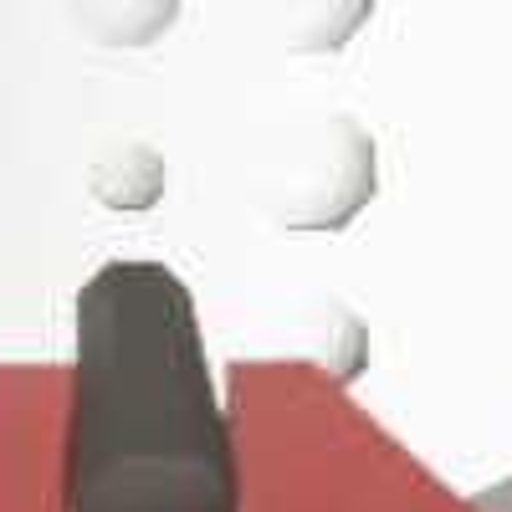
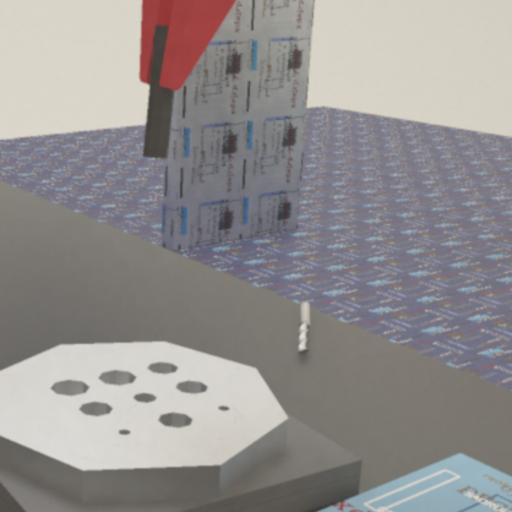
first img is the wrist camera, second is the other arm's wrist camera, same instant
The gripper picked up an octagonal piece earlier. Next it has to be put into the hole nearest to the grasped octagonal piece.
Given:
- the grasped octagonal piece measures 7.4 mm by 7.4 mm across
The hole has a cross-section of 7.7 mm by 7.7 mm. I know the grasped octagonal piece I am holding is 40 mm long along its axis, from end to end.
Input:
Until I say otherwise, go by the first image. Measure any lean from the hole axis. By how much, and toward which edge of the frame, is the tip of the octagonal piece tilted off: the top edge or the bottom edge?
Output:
6° toward the top edge
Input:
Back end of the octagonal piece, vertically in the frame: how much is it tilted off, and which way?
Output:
6°, down
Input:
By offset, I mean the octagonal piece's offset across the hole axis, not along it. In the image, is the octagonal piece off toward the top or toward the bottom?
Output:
Bottom
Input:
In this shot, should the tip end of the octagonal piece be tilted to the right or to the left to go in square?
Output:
It should be tilted to the right.
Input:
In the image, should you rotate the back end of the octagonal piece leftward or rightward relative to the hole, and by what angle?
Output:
Leftward, 2°
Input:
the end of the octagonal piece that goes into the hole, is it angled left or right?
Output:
left
